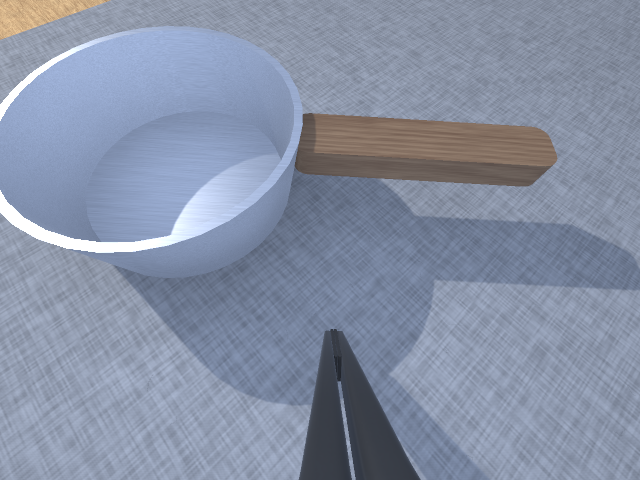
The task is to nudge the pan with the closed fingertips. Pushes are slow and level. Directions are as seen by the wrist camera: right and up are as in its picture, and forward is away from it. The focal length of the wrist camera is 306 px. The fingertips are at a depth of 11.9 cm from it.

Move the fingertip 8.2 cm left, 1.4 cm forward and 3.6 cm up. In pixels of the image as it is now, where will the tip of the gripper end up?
(144, 246)

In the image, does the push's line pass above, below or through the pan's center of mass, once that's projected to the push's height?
Below it

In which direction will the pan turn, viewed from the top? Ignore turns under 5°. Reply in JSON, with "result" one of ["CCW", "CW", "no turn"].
{"result": "CW"}
